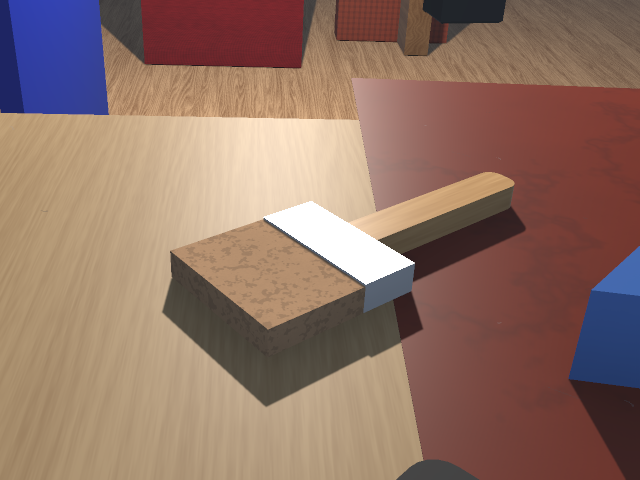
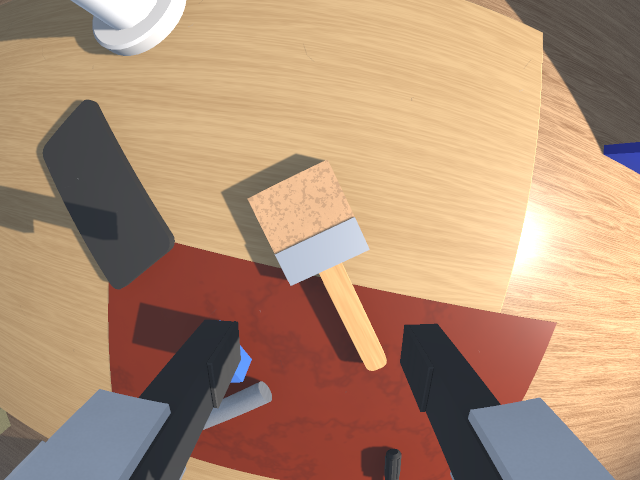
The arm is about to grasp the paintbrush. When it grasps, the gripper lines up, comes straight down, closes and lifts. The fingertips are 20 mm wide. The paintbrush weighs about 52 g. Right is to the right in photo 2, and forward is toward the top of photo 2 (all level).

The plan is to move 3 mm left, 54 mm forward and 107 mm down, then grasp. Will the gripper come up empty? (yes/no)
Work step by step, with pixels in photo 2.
Open fingertips: (267, 206) and (367, 208)
Their height above the table: 7 mm
Way in: a finger hits the paintbrush at (264, 220).
Answer: yes

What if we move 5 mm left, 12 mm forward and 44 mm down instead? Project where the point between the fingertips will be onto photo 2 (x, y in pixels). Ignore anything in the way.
(312, 289)

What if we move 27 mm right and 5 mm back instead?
(380, 352)

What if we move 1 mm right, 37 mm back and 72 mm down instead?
(322, 344)

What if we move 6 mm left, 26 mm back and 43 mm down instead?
(311, 349)
